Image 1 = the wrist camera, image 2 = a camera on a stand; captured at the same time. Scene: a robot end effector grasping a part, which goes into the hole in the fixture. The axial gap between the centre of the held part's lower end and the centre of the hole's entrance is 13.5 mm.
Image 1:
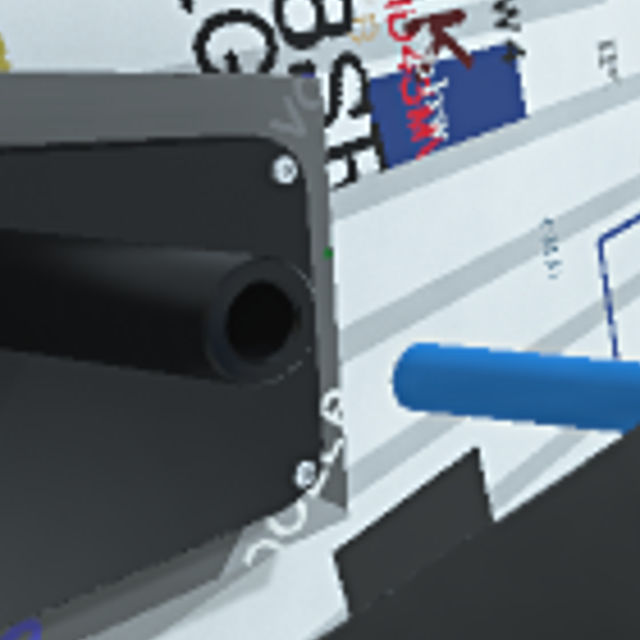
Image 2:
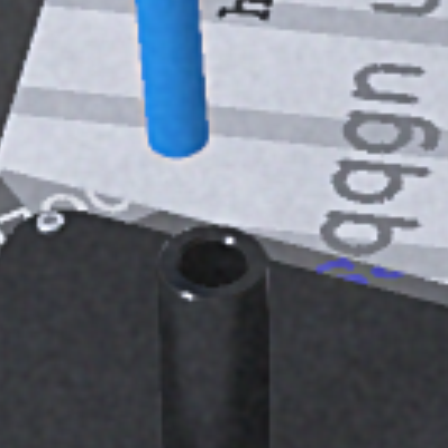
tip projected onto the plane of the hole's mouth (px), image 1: [321, 363]
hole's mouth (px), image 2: [213, 260]
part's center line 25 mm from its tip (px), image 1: [603, 395]
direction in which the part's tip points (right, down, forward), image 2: [0.02, 0.73, 0.69]
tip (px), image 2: [178, 140]
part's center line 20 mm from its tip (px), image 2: [169, 25]
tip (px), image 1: [414, 376]
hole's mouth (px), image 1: [264, 321]
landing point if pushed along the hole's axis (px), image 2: [180, 215]

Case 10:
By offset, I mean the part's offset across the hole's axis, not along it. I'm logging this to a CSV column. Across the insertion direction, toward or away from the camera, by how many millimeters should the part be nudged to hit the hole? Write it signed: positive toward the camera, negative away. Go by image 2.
8.9

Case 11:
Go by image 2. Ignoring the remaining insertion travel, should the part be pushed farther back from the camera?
No.
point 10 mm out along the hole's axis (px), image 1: [336, 331]
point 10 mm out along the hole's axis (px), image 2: [212, 205]

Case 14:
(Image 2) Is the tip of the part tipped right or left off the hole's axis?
right

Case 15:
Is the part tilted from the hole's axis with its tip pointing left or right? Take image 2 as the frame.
right
